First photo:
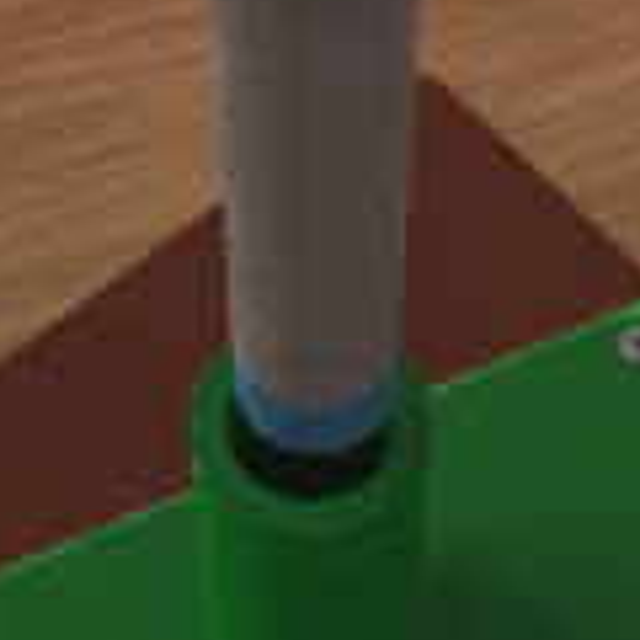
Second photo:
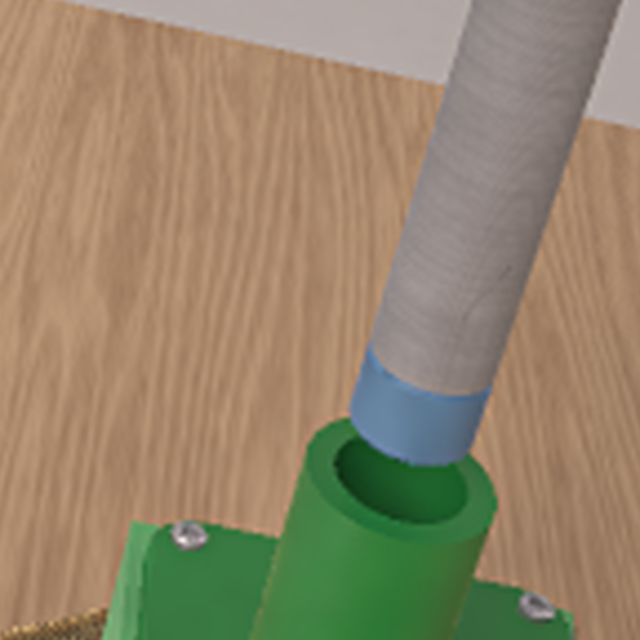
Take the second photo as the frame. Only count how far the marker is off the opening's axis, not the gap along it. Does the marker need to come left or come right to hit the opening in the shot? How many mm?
Right, 0.8 mm
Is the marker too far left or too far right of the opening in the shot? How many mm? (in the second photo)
Left, 0.8 mm
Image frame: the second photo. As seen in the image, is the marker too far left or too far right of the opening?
Too far left
